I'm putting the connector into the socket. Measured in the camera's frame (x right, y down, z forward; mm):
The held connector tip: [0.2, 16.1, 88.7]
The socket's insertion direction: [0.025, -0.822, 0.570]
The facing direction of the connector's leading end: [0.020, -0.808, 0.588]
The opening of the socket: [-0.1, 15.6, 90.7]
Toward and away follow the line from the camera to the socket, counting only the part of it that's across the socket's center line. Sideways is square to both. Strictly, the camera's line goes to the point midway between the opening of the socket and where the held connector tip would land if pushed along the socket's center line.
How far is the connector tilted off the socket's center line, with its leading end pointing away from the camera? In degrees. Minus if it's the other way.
1

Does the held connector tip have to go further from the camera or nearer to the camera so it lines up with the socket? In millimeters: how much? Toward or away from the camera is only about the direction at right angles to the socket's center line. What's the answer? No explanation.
Further, 1.4 mm

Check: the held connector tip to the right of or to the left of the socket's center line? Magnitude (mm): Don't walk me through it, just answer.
Right, 0.3 mm

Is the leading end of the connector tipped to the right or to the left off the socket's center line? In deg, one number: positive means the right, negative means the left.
0
